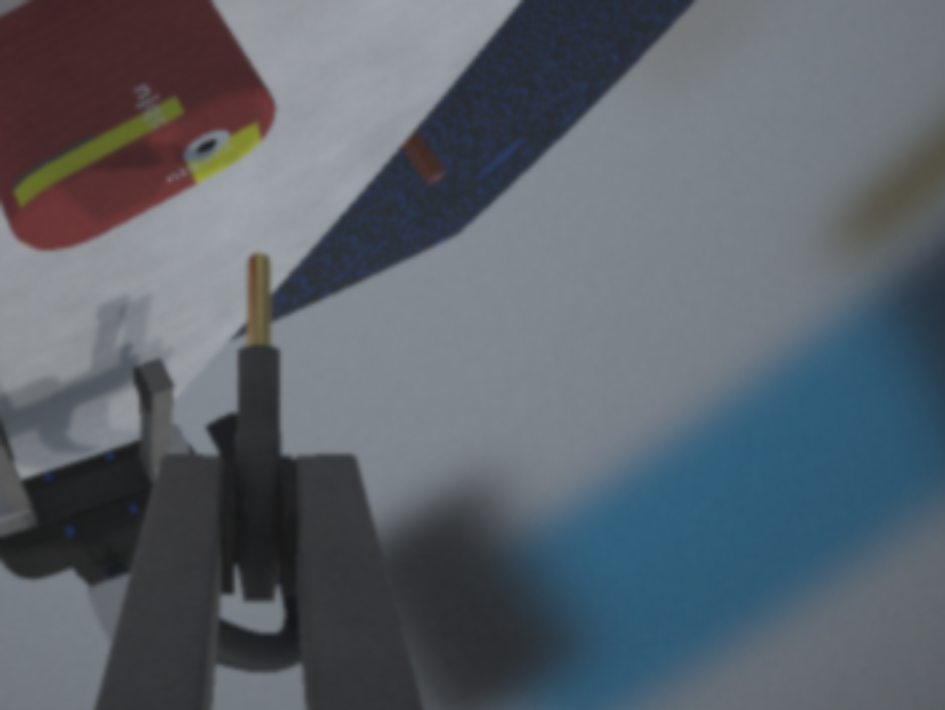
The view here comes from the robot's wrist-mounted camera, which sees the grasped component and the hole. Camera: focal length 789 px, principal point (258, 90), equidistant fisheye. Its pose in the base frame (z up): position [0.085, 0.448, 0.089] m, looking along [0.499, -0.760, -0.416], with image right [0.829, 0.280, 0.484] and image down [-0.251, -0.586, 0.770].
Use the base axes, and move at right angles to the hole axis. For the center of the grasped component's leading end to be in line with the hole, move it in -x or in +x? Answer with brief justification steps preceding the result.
Move right ≈ 1.6 mm, along [0.89, 0.46, 0.00]
Move away from the camera ≈ -10.2 mm, along [0.46, -0.89, 0.00]
x: 1.6 × 0.89 + -10.2 × 0.46 = -3.3 mm
Answer: -x
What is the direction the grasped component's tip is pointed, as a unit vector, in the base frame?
[0.51, -0.01, -0.86]
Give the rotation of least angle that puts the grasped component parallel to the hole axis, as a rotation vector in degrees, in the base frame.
[1, 30, 0]
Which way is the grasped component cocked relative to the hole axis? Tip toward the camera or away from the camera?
Away
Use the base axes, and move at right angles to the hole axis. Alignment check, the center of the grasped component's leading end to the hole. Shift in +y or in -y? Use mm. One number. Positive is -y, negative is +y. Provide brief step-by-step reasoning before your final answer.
Move right ≈ 1.6 mm, along [0.89, 0.46, 0.00]
Move away from the camera ≈ -10.2 mm, along [0.46, -0.89, 0.00]
y: 1.6 × 0.46 + -10.2 × -0.89 = 9.8 mm
Answer: -9.8
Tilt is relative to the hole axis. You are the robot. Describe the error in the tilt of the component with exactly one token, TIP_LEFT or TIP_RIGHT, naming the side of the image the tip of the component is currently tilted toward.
TIP_RIGHT
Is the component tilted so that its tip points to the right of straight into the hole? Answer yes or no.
yes
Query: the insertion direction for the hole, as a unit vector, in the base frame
[0.00, 0.00, -1.00]
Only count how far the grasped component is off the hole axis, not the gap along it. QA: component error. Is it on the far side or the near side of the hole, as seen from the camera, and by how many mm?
Far side, 10.2 mm
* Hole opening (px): (206, 146)
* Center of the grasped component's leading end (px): (258, 255)
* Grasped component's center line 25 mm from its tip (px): (258, 391)
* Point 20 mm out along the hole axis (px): (262, 242)
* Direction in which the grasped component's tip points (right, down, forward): [0.00, -0.79, 0.62]
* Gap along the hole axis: 19.0 mm
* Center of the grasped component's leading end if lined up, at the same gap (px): (259, 237)
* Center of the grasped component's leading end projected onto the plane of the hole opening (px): (209, 169)
